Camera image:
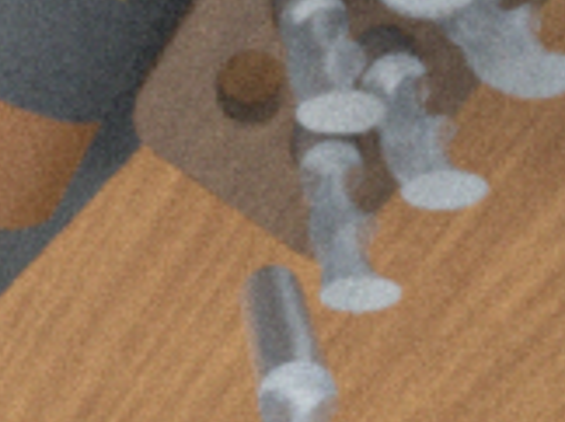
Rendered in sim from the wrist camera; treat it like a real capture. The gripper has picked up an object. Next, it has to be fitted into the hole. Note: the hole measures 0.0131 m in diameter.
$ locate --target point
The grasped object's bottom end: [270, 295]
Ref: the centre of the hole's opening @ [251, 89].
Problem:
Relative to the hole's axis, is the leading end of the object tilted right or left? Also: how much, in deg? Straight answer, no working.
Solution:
3° left
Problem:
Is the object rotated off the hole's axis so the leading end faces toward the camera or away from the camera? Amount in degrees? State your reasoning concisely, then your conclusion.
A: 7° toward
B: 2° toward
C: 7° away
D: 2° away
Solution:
If it were straight, the object would be seen about 21° from end-on
It's seen about 19° from end-on
Its rear end leans 21 - 19 = 2° toward the camera, so its leading end points away from the camera
Answer: D
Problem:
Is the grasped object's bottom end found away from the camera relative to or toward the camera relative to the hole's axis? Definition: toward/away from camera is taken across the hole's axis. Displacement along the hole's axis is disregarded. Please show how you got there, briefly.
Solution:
Leading end at [270, 295], hole at [251, 89]
Gap along the axis ≈ 38.8 mm
Pushed straight in, it lands at [265, 223]
Its miss has a component of 135.0 px away from the camera
Scale that way ≈ 5.18 px/mm
Offset = 135.0 / 5.18 = 26.1 mm
Answer: away
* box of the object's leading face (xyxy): [245, 269, 296, 319]
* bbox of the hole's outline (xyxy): [217, 52, 285, 124]
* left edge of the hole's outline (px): [217, 93]
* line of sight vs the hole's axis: 12°
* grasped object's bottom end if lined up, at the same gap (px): [254, 144]
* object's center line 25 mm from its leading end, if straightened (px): [275, 354]
